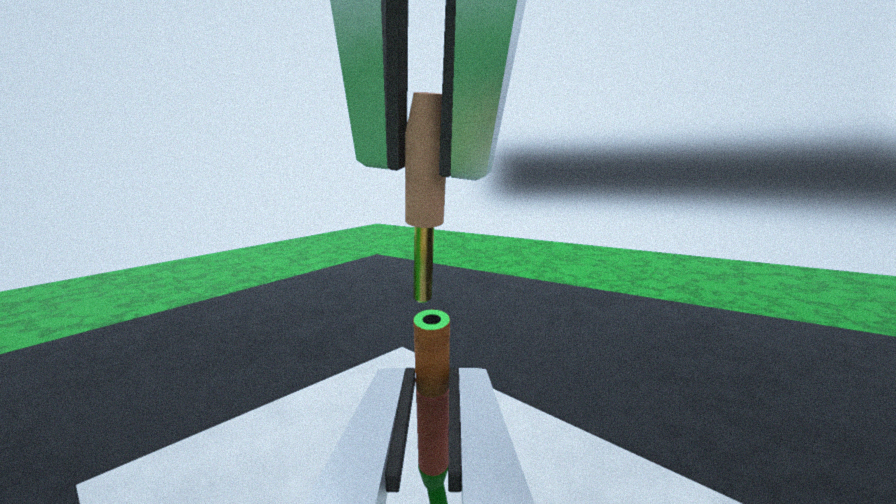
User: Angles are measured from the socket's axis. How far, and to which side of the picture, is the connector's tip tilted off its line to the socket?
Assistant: 2° to the left

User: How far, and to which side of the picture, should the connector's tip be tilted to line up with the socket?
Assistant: 2° to the right

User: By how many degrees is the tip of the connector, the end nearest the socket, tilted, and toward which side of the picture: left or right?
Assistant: 2° to the left

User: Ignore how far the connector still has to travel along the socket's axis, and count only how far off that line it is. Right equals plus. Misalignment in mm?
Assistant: -2.0 mm

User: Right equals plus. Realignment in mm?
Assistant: 2.0 mm

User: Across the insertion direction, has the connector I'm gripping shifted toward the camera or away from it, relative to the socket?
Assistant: It has shifted toward the camera.

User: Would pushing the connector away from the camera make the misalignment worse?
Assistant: No

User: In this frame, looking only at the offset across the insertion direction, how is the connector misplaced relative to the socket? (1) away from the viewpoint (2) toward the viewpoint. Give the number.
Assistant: 2
